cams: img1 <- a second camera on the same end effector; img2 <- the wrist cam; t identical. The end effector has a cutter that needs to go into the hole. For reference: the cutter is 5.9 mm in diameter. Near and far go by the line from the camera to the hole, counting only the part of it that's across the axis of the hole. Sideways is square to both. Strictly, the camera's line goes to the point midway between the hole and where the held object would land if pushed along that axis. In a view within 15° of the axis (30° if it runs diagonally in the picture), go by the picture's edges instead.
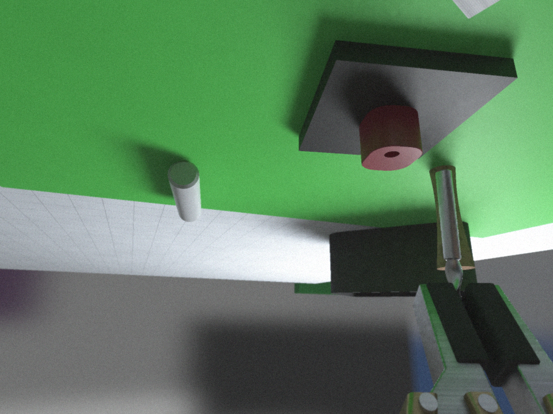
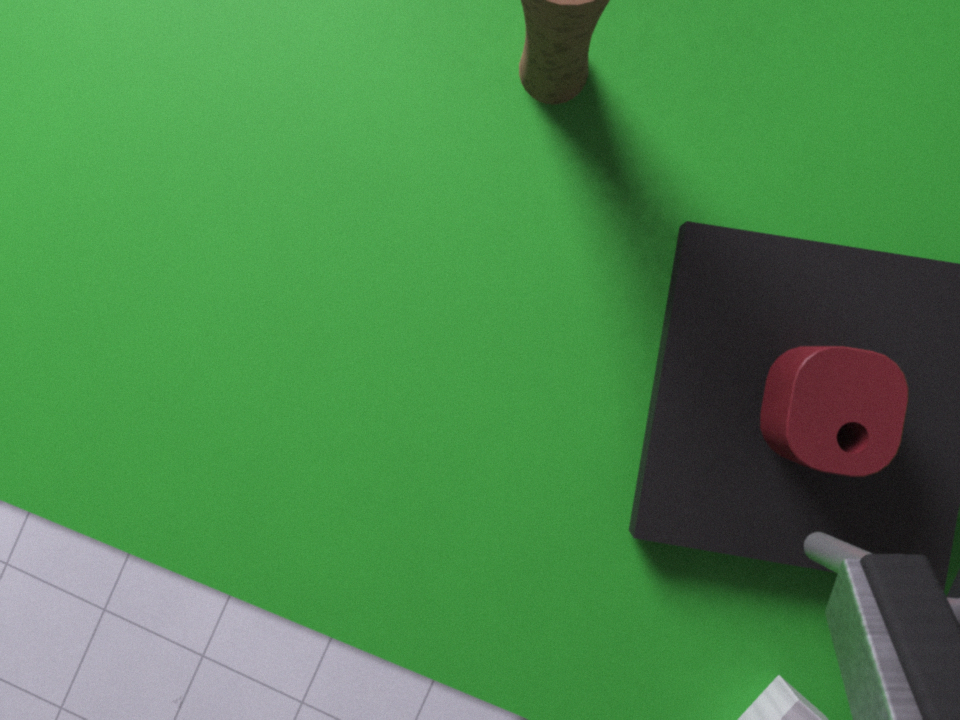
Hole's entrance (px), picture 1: (391, 154)
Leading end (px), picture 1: (443, 171)
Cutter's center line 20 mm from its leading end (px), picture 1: (448, 220)
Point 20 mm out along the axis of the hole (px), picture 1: (395, 194)
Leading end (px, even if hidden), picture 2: (817, 546)
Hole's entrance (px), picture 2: (852, 437)
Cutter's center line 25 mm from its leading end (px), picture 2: (867, 570)
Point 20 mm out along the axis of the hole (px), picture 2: (891, 448)
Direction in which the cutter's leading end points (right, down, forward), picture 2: [0.04, 0.05, 1.00]
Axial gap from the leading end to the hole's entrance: 17.1 mm
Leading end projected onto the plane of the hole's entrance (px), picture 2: (790, 528)
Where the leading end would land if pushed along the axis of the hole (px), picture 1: (437, 132)
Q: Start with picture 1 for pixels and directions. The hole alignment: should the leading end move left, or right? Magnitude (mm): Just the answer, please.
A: Left, 19.6 mm
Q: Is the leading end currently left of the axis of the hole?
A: No
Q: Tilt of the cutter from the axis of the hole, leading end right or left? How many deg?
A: Right, 1°
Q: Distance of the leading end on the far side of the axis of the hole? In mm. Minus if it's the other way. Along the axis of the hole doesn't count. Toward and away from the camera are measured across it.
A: -14.0
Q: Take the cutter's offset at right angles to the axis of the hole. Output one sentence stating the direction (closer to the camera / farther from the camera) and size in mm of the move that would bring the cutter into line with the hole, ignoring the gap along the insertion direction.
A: Move it 14.0 mm farther from the camera.
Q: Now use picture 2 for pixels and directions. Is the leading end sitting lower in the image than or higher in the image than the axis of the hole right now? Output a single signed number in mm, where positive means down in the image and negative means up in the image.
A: 23.8
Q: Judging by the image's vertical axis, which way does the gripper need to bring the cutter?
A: Up
